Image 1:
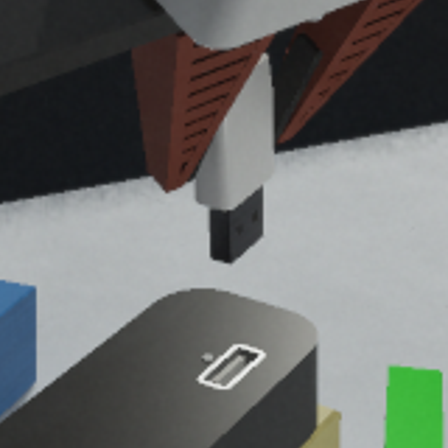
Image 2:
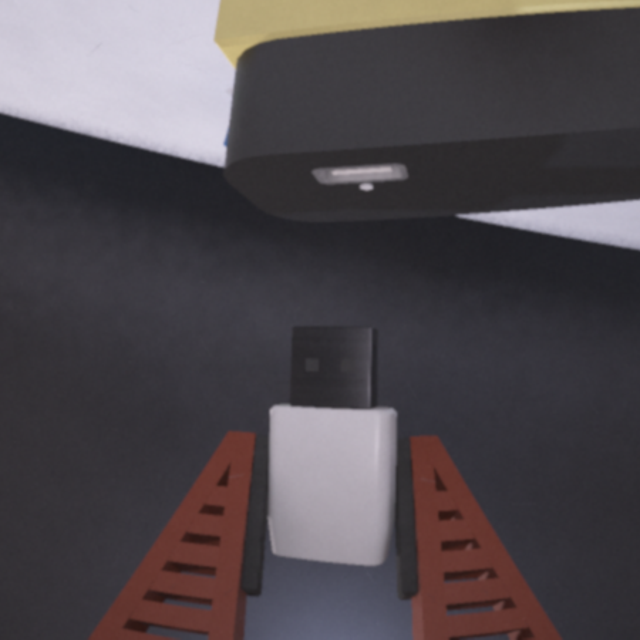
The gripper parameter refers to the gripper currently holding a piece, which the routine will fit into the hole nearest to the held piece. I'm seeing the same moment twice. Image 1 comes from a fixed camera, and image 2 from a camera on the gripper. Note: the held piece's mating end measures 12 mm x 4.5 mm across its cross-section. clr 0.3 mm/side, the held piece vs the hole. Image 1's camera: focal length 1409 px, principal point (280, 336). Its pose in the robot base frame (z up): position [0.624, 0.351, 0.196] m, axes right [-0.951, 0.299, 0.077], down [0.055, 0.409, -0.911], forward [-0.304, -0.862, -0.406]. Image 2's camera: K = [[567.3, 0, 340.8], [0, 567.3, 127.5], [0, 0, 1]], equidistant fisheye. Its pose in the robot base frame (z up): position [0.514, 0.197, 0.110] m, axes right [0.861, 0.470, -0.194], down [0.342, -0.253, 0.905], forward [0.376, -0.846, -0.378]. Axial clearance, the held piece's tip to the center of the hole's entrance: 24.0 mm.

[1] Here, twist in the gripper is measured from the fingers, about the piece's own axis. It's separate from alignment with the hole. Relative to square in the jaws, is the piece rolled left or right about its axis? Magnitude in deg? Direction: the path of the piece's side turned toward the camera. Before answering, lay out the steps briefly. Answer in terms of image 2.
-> Across its tip, its midline runs from (296, 327) to (375, 327)
Square in the fingers, that would run from (294, 326) to (376, 328)
So it's rolled about 16° left
=> left, 16°
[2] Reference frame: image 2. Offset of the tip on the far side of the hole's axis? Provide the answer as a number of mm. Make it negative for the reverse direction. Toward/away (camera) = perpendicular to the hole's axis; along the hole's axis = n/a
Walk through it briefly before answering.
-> Image 2: tip at (335, 327), hole at (360, 174)
Image 1: tip at (237, 248), hole at (231, 366)
Let g be the gap along the axis, d the offset away from image 2's camera, and s the offset to the right in image 2
s ≈ -3.5 mm
In image 2 it looks 22.7 mm out along the axis: 0.94 g + 0.35 d + 0.01 s = 22.7
In image 1 it looks 2.0 mm across the axis (right is positive): -0.69 d - 0.73 s = 2.0
Solving: g = 23.9 mm, d = 0.8 mm
=> 0.8
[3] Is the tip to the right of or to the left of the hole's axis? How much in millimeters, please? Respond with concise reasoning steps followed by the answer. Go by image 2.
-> Tip at (335, 327), hole at (360, 174)
Gap along the axis ≈ 24.0 mm
Pushed straight in, it lands at (338, 175)
Its miss has a component of 21.9 px left
Scale that way ≈ 6.32 px/mm
Offset = 21.9 / 6.32 = 3.5 mm
=> left, 3.5 mm
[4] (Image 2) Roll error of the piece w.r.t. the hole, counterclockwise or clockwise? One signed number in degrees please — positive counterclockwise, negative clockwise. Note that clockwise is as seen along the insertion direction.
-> 2
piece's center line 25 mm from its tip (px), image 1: (232, 121)
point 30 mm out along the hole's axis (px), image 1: (225, 226)
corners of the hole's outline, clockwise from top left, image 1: (201, 379), (238, 347), (261, 354), (224, 387)
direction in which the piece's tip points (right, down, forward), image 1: [0.02, 0.84, 0.54]
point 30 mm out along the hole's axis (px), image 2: (358, 368)
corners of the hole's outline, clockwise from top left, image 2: (317, 171), (398, 165), (402, 177), (325, 182)
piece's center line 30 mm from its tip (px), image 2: (331, 524)
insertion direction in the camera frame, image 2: [0.02, -0.91, 0.42]
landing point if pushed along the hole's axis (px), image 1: (241, 357)
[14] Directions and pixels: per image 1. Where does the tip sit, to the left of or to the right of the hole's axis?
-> right
